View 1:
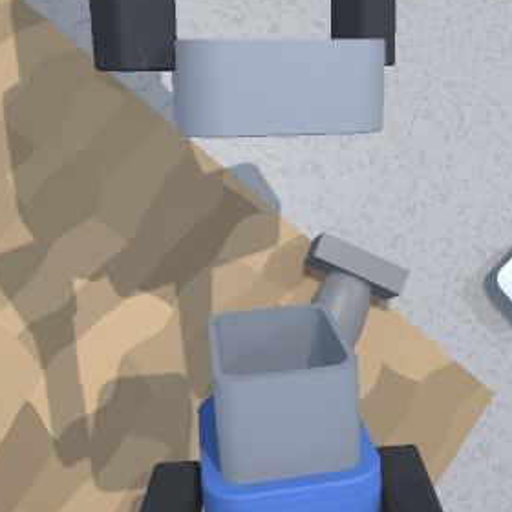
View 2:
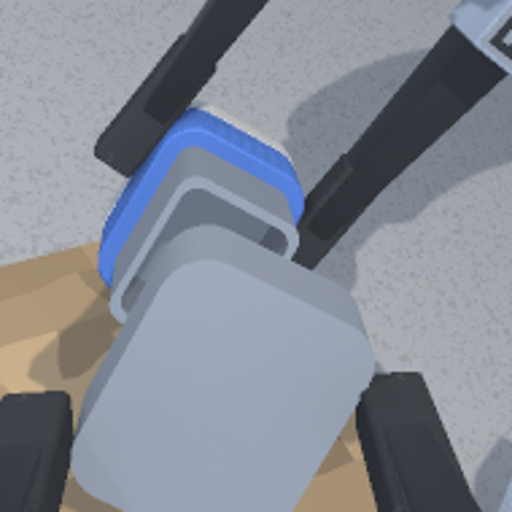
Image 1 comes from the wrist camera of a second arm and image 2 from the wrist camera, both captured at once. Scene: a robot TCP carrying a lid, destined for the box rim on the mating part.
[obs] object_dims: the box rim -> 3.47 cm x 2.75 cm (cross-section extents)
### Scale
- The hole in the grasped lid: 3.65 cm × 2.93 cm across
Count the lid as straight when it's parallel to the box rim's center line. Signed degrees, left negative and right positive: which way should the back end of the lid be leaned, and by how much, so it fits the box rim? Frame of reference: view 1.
-2°
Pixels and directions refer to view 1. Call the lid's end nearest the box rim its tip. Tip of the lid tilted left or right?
Left
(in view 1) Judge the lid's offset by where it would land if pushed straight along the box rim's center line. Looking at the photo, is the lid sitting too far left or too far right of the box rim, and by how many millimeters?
Too far right, 1.0 mm
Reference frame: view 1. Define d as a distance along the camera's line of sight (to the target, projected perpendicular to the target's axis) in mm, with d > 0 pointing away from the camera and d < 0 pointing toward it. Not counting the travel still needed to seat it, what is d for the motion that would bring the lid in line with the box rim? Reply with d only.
3.4
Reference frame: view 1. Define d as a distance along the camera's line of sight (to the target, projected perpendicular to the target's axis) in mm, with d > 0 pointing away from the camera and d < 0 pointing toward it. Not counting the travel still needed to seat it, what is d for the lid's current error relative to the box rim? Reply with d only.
-3.4
